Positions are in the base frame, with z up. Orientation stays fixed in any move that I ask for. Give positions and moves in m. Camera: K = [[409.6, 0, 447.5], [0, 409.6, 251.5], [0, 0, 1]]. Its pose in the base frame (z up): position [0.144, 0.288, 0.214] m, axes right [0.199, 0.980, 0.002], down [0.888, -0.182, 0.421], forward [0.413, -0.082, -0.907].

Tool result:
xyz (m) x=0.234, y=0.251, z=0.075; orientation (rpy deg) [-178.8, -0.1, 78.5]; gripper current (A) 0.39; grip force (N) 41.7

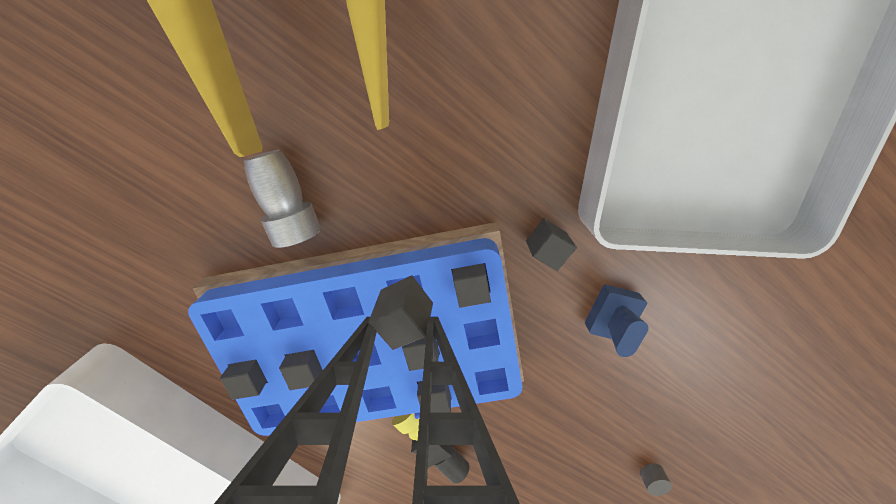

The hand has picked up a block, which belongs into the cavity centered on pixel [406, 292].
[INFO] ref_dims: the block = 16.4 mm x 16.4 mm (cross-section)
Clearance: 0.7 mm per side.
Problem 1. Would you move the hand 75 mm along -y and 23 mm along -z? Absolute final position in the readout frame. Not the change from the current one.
x=0.234, y=0.176, z=0.052
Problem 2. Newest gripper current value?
0.39 A
